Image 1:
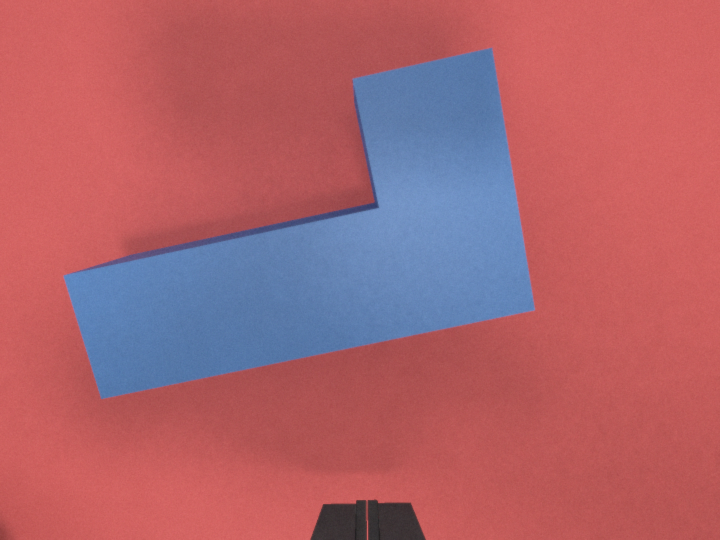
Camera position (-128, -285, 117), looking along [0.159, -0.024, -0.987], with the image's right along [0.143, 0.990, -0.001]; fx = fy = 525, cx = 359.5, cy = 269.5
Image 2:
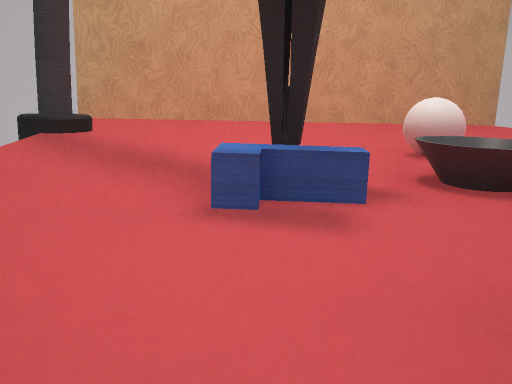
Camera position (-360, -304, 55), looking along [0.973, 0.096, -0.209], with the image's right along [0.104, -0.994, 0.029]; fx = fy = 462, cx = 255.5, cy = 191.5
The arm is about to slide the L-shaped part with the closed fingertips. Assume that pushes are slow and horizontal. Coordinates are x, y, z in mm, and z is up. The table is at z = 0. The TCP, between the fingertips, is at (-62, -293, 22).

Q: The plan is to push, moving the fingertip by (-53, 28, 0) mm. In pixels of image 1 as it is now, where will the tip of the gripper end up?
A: (478, 238)

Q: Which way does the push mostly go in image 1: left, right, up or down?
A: up

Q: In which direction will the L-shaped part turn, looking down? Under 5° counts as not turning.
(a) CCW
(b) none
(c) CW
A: a

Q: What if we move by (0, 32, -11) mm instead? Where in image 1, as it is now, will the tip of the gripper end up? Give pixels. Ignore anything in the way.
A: (510, 472)
